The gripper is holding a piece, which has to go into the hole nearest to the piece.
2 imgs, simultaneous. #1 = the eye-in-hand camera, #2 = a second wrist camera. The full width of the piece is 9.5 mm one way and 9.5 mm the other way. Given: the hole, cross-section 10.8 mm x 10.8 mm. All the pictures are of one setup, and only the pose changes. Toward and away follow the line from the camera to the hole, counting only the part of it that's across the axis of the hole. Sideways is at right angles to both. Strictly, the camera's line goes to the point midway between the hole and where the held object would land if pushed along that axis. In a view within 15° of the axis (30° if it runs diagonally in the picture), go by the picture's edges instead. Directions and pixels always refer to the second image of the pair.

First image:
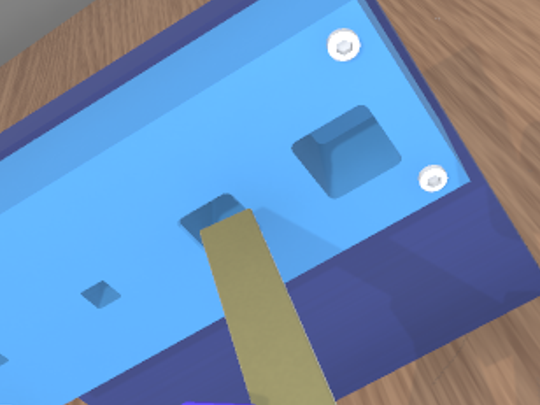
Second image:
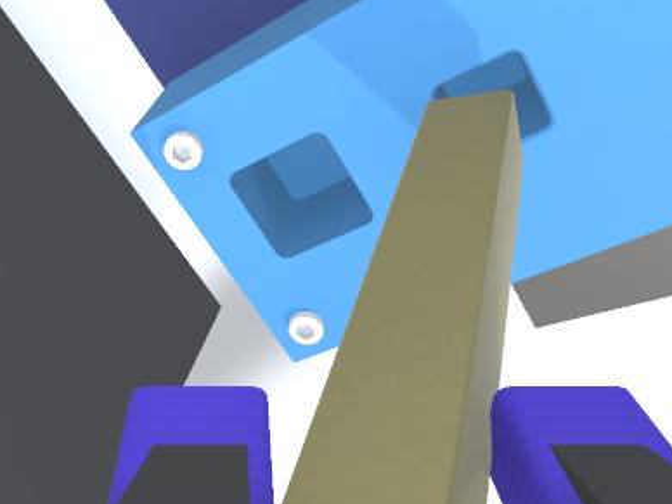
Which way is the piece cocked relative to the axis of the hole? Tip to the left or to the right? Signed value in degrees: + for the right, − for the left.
+12

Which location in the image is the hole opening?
[492, 108]

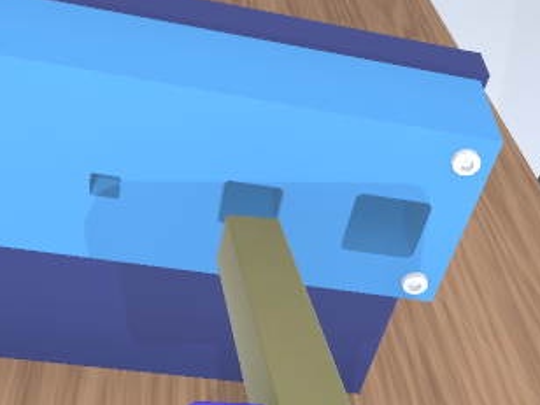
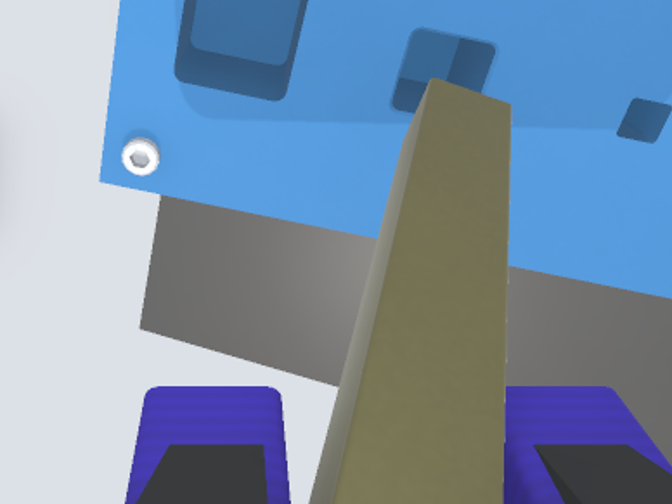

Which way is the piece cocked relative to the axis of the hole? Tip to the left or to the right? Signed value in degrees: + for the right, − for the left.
+14

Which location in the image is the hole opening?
[443, 78]

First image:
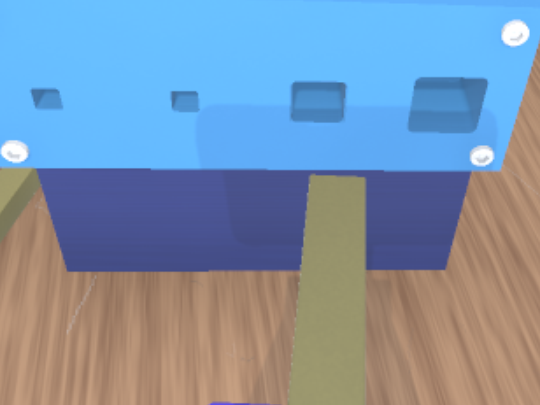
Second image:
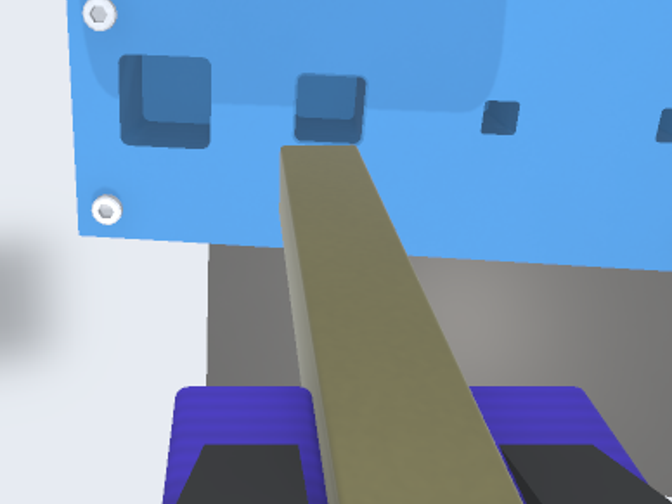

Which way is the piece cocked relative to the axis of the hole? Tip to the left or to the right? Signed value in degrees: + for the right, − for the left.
-5

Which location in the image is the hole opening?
[329, 110]
